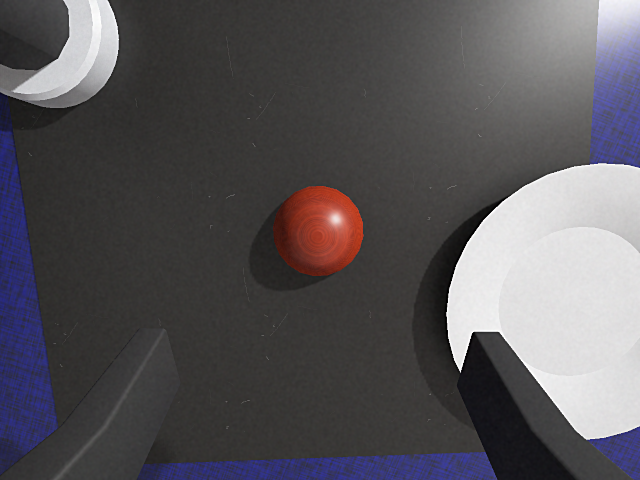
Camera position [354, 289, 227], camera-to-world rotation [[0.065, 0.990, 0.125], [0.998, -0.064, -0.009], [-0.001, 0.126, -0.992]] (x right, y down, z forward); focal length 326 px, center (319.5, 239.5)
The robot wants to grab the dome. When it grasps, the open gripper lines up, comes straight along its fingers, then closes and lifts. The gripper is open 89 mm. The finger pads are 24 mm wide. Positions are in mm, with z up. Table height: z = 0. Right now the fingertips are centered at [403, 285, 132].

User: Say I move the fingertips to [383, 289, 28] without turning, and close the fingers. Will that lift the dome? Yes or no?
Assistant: No

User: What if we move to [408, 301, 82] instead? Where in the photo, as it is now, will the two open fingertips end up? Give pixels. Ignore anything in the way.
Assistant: [258, 314] and [452, 316]

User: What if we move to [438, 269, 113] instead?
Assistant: [164, 425] and [399, 427]

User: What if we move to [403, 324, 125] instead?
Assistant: [301, 341] and [574, 343]

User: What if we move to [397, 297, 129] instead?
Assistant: [213, 336] and [497, 338]
